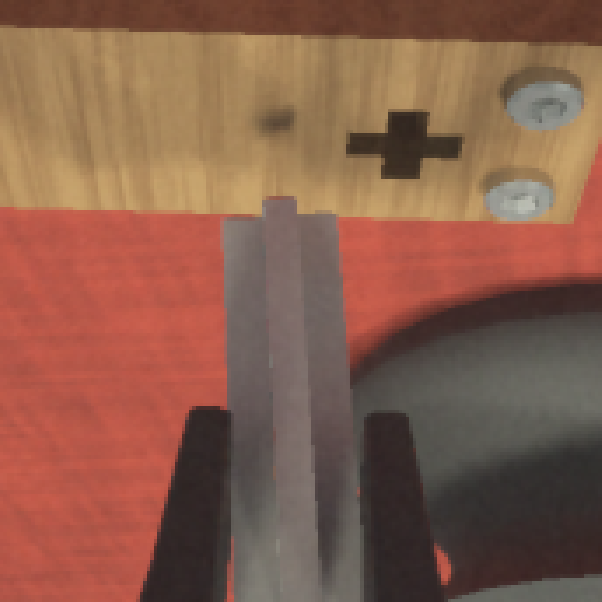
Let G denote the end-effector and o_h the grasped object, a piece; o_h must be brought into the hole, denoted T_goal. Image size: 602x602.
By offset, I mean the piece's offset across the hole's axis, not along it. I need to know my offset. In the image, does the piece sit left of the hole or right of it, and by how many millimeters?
Left of it, 9.6 mm

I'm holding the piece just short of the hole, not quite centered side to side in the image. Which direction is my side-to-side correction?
Rightward.

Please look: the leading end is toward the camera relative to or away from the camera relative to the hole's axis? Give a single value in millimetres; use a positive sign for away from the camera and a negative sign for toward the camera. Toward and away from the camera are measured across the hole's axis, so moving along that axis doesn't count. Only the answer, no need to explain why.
-3.3

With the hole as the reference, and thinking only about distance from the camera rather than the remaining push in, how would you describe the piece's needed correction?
Further from the camera

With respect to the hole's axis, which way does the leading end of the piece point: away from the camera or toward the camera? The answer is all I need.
Toward

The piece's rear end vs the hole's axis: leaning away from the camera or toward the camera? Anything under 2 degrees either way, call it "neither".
Away

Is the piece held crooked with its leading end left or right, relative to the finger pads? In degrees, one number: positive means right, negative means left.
-5

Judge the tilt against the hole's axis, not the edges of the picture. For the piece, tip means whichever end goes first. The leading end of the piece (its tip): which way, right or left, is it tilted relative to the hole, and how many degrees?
Left, 4°

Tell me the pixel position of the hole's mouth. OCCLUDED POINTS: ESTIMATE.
[404, 145]

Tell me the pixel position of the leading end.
[279, 218]

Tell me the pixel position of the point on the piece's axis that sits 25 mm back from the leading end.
[298, 566]

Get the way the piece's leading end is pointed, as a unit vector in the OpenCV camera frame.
[-0.06, -0.88, 0.47]

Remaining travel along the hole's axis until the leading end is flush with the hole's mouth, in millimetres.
9.2 mm

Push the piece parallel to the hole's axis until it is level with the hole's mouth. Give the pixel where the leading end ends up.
[283, 120]

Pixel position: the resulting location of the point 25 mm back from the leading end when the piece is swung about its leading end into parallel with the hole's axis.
[265, 553]
